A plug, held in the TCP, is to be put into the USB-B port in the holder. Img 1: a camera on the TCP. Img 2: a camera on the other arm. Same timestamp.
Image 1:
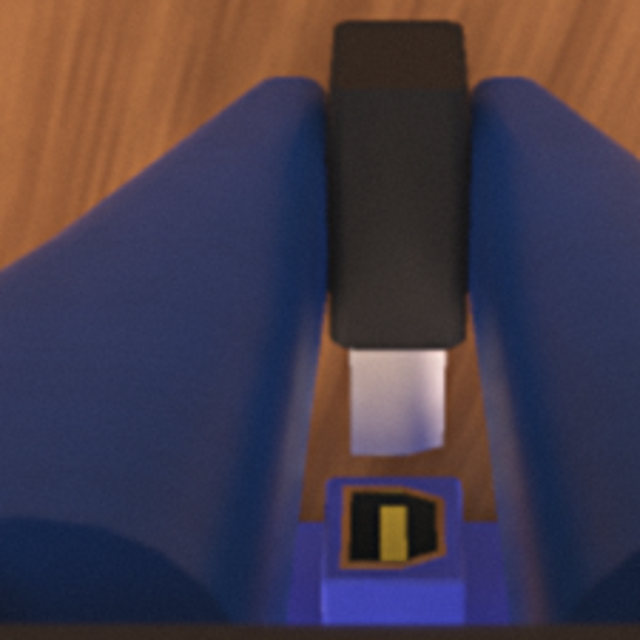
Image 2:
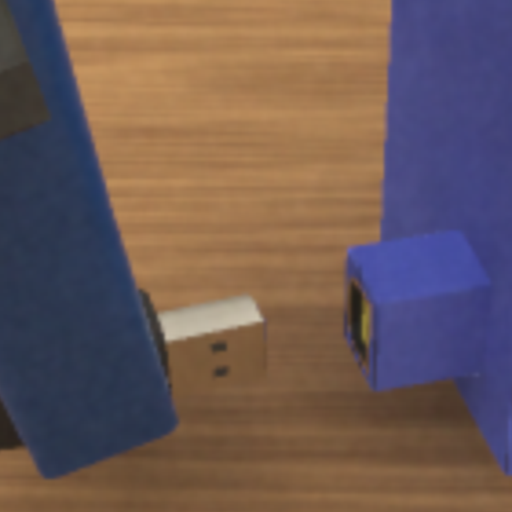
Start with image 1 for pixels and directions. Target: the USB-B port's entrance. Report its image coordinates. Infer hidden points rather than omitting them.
(393, 526)

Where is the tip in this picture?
(397, 425)

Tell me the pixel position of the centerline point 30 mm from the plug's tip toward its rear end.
(398, 104)

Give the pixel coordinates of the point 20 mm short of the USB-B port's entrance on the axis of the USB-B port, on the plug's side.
(393, 349)

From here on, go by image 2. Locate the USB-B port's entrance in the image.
(359, 320)

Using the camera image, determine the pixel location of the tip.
(258, 331)

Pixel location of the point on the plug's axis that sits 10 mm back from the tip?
(176, 349)

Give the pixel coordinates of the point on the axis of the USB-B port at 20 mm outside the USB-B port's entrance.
(196, 347)

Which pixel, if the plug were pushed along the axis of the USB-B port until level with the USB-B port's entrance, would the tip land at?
(358, 314)

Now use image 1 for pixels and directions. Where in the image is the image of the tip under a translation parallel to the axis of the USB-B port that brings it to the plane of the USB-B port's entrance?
(397, 531)

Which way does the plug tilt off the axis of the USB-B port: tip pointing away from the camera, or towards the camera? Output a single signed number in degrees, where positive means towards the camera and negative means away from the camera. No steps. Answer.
3
